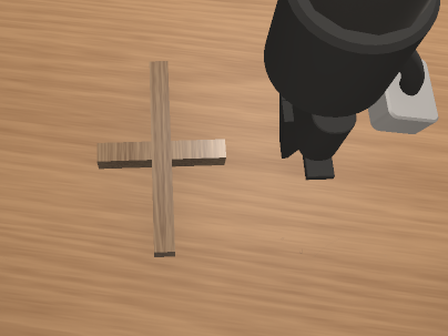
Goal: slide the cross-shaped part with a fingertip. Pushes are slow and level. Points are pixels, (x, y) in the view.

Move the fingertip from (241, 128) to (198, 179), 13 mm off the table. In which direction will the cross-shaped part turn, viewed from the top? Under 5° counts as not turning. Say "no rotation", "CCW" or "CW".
CW
